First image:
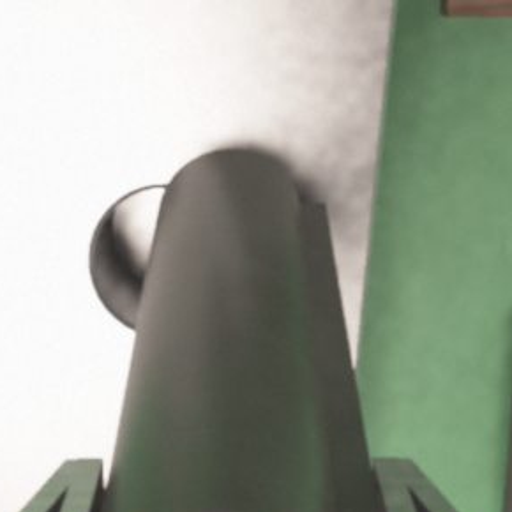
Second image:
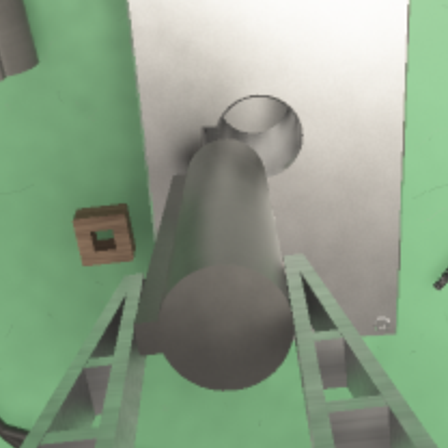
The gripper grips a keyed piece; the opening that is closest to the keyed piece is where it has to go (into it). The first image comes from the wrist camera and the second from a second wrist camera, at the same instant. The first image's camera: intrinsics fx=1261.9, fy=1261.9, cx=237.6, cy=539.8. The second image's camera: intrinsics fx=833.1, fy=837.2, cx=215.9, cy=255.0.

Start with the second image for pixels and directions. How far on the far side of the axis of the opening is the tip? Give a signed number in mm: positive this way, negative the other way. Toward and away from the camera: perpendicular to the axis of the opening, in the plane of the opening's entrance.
8

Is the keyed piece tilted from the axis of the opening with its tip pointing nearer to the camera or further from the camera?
Further

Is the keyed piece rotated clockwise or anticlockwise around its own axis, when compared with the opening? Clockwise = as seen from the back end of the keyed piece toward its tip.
Anticlockwise

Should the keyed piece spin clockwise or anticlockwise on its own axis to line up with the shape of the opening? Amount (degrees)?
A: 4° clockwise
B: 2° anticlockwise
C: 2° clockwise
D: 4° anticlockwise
A

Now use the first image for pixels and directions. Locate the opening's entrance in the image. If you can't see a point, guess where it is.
(165, 263)

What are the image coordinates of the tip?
(229, 221)

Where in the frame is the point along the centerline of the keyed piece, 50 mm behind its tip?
(224, 354)

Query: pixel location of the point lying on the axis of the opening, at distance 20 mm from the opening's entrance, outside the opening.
(158, 287)

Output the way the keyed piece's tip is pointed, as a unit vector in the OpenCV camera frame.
[0.00, -0.54, 0.84]

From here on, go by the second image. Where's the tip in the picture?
(226, 178)

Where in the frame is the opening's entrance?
(258, 137)

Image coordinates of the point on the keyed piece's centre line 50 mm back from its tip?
(226, 230)

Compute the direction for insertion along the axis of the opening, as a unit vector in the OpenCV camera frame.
[0.00, -0.48, 0.88]

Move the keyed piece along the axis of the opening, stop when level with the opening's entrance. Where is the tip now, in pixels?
(226, 167)

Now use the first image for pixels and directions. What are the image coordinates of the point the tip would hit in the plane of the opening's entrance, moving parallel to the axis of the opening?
(229, 214)

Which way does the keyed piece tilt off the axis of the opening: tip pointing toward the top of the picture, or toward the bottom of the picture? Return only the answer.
Up

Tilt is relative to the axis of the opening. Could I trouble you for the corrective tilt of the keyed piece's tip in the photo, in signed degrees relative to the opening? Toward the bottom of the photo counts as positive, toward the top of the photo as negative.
+10°
